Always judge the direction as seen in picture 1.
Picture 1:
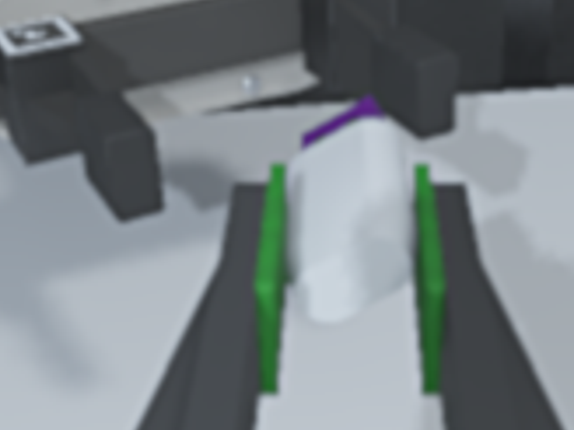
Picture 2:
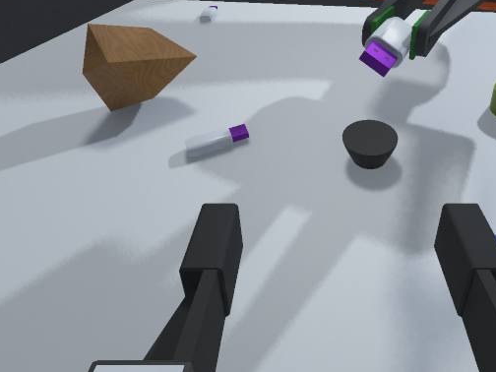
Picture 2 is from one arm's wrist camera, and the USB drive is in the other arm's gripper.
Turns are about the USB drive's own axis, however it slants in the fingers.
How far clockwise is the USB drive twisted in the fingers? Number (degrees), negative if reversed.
-30.5
